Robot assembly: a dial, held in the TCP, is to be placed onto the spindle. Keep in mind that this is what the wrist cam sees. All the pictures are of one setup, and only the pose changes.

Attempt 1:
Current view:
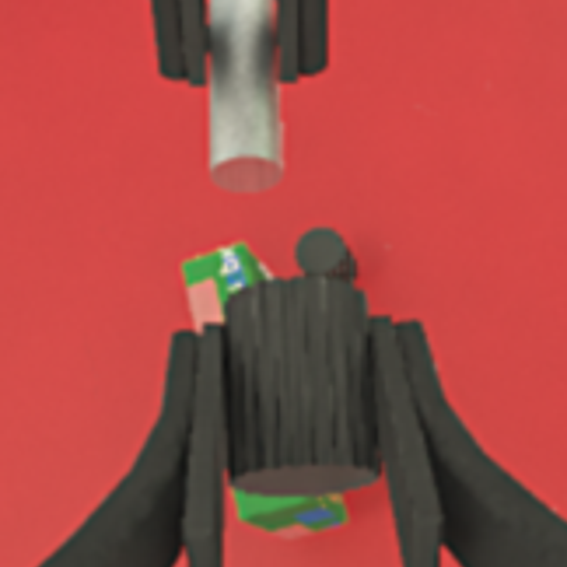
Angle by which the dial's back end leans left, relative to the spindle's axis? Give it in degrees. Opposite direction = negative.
0

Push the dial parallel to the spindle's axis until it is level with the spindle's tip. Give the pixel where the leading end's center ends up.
[289, 193]

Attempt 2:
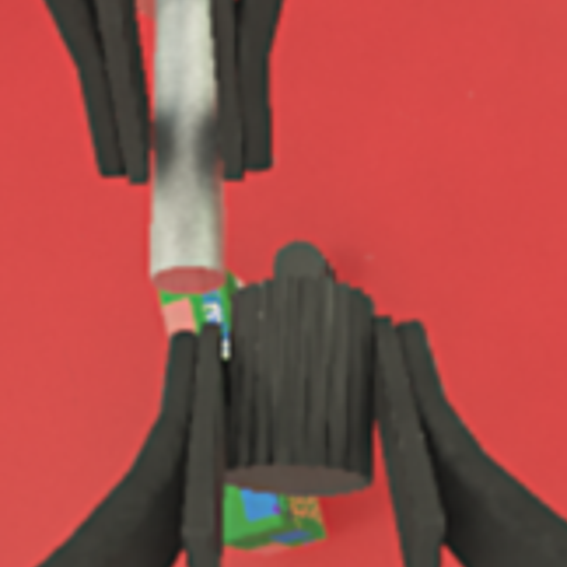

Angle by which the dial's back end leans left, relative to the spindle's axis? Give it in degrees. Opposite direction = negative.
5

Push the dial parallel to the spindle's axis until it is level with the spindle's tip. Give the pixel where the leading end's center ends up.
[302, 287]
